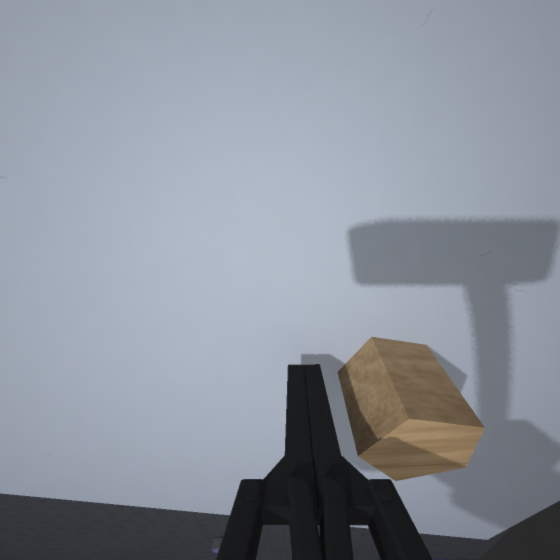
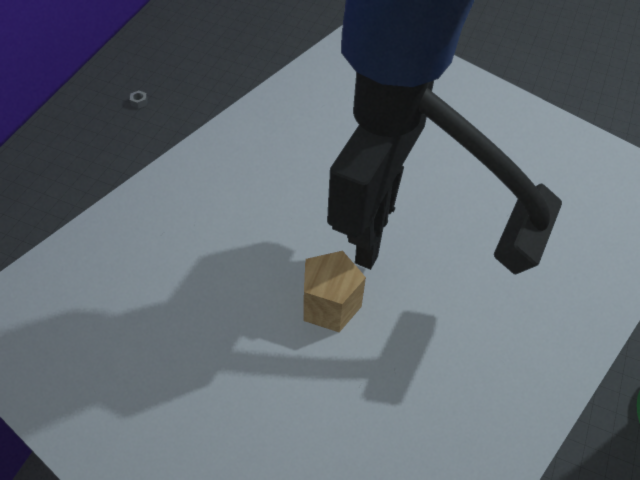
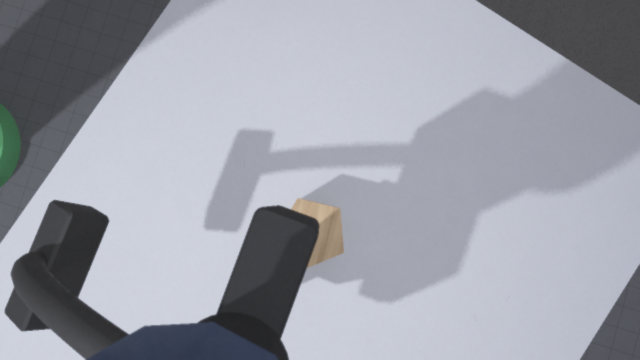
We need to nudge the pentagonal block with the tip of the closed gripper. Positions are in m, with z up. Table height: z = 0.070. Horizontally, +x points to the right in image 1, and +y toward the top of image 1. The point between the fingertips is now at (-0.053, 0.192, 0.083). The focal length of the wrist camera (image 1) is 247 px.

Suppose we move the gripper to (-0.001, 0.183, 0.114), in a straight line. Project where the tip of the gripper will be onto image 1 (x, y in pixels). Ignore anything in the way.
(433, 451)

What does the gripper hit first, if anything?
The pentagonal block
